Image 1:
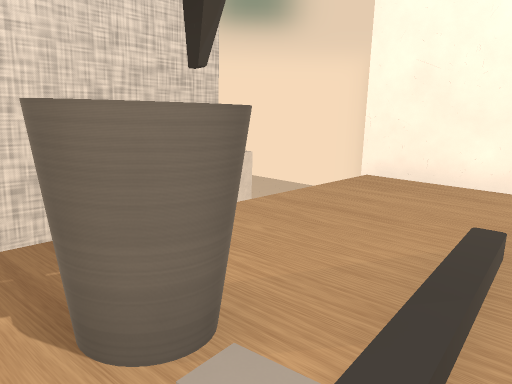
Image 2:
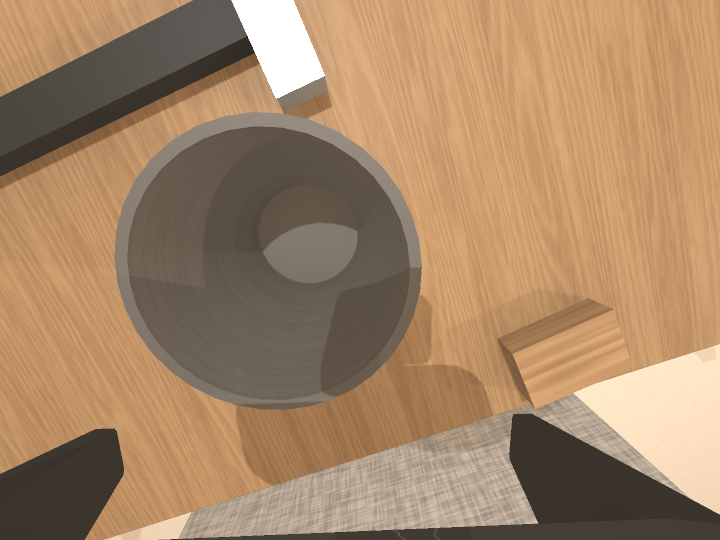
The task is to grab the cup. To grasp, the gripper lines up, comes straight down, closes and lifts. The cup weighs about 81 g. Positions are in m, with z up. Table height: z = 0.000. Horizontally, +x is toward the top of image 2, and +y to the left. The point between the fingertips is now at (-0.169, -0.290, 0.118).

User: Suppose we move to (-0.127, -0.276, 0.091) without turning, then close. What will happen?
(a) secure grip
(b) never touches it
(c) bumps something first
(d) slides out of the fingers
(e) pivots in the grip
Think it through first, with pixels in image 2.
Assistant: Open fingertips: (108, 267) and (441, 258)
Their height above the table: 0.091 m
Way in: clear.
The fingers overlap it by 0.007 m from their tips.
Width at the pads: 0.086 m
Once gripped, the pads press on it head-on.
Weight: about 81 g
Center of mass: (297, 247), 0.003 m horizontally from the middle of where it's gripped
The pads can hold that.
Answer: a
